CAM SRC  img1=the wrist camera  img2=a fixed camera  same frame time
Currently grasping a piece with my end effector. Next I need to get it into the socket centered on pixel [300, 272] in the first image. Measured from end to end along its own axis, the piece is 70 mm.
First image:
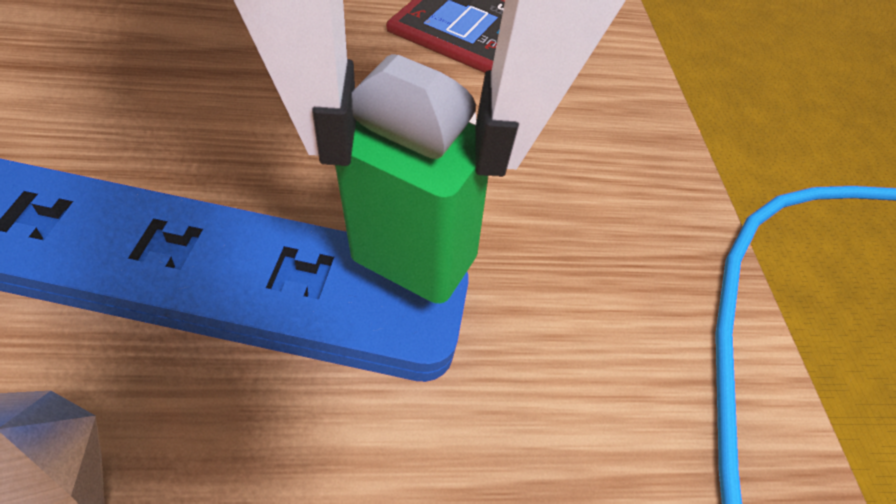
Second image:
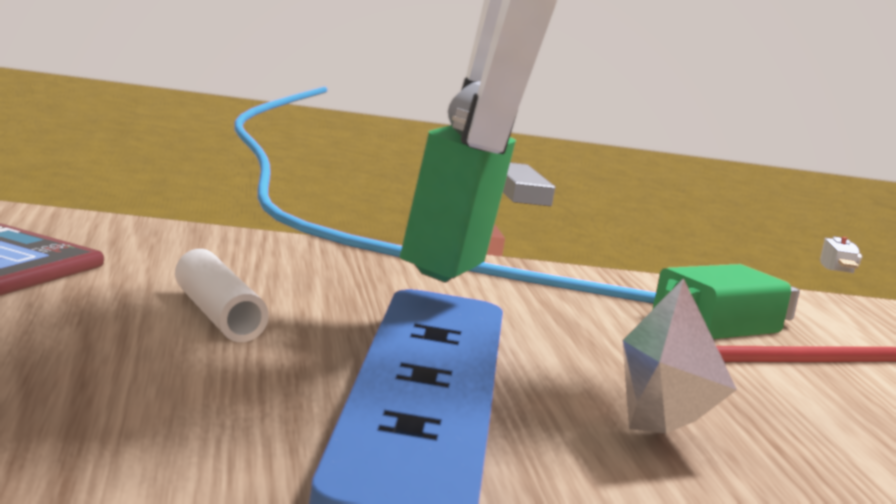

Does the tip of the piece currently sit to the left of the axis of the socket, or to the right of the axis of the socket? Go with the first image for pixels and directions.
Right

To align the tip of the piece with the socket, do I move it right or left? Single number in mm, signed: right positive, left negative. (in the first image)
-33.0

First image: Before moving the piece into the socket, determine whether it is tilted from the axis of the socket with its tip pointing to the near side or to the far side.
Far side

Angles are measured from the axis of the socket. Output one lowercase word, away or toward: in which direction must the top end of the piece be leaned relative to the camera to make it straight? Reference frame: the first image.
away

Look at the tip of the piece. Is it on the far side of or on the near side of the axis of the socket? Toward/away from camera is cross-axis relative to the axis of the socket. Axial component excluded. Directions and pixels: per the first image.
Near side

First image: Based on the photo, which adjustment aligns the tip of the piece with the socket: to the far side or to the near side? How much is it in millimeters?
Far side, 5.1 mm

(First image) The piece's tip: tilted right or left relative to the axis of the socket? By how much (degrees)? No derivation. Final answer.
Right, 5.1 degrees

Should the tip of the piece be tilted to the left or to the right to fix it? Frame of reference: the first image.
The tip should be tilted to the left.

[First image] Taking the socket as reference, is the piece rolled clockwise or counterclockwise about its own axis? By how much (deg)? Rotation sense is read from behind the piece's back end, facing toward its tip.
Clockwise, 19.6 degrees

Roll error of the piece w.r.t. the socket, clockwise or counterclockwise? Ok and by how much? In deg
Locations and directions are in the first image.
Clockwise, 19.6 degrees

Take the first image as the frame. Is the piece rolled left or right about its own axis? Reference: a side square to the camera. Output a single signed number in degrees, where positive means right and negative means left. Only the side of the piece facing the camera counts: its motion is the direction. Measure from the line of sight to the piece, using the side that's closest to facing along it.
-32.3

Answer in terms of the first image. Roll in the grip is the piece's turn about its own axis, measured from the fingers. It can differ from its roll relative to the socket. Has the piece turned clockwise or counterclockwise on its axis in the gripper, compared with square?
Clockwise
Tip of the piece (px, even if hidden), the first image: (414,264)
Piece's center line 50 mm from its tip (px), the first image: (412,143)
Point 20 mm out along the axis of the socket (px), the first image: (295,229)
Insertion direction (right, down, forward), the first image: [-0.11, 0.61, 0.78]
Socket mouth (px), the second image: (436,334)
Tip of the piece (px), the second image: (438,275)
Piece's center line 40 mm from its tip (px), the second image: (465,168)
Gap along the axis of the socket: 10.8 mm
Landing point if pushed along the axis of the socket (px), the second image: (434,304)
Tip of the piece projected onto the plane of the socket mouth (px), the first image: (411,285)

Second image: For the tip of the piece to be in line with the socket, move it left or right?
Right
